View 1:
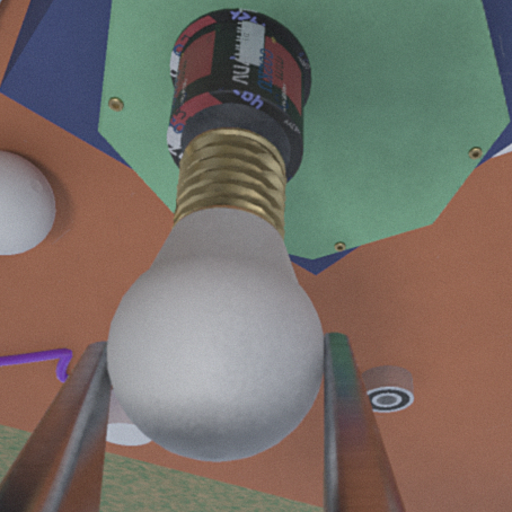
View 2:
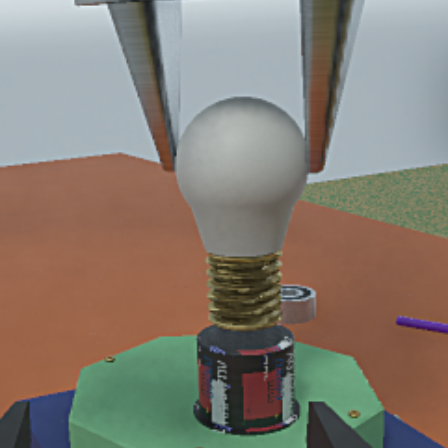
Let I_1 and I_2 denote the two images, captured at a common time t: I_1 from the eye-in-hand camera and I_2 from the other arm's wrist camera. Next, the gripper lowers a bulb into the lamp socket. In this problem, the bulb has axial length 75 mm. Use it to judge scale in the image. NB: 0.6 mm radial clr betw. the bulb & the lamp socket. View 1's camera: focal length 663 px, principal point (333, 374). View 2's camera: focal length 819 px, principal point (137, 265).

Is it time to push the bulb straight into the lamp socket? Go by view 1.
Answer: Yes. It's lined up and straight, so guide it straight in.
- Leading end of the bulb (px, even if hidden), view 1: (234, 166)
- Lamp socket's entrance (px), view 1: (236, 149)
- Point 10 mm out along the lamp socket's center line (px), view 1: (233, 178)
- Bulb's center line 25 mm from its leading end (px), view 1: (228, 245)
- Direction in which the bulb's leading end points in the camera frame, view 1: [-0.02, -0.87, 0.50]
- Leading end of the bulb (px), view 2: (244, 319)
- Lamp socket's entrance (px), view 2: (245, 335)
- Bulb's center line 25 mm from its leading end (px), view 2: (243, 249)
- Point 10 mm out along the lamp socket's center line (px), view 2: (244, 308)
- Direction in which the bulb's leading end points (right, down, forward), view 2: [0.05, 0.96, 0.27]
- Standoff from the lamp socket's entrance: 6 mm
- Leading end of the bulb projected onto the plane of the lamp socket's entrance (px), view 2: (245, 335)
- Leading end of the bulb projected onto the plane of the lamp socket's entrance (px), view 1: (235, 149)
